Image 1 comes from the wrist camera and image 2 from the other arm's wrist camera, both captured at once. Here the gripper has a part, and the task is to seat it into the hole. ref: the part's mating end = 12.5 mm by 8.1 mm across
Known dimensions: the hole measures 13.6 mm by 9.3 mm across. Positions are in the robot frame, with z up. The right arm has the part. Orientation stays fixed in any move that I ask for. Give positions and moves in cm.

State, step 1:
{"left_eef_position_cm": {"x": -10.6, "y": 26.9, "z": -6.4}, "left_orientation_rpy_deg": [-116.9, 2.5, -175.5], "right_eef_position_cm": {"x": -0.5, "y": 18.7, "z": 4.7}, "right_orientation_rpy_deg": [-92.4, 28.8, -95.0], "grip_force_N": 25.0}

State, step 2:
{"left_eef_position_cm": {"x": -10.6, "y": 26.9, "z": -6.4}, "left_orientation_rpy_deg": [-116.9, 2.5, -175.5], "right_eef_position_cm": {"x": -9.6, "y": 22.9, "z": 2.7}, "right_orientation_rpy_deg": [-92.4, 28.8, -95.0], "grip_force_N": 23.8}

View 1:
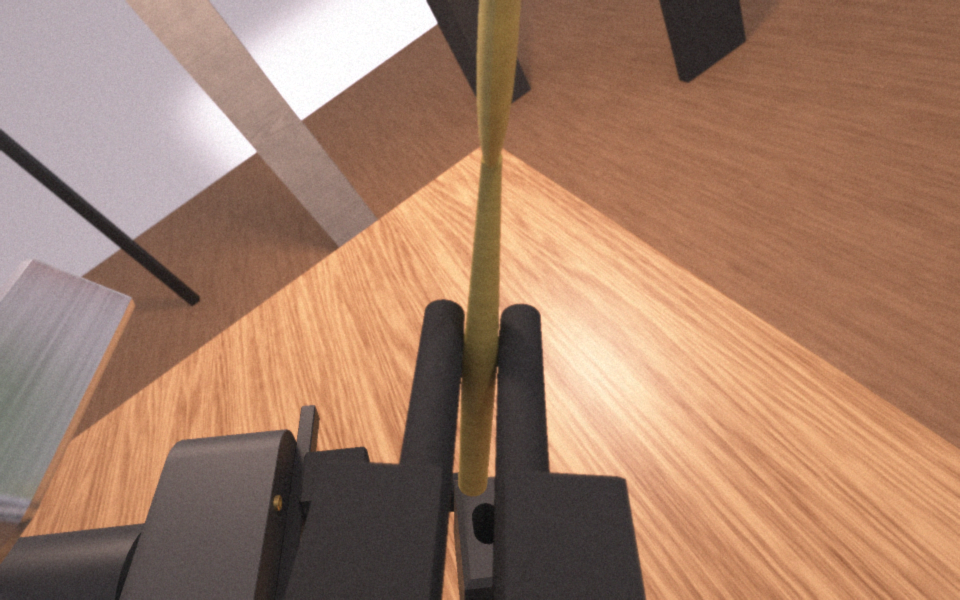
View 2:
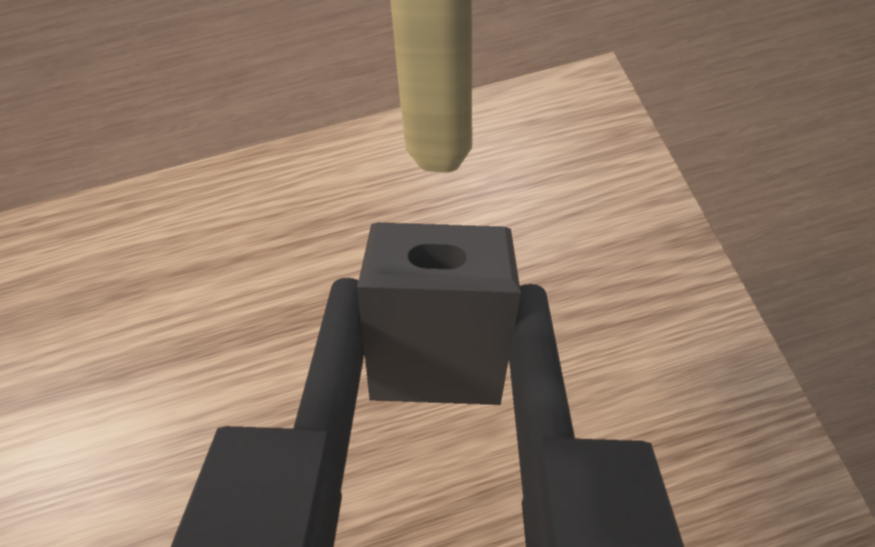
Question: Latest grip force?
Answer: 23.8 N
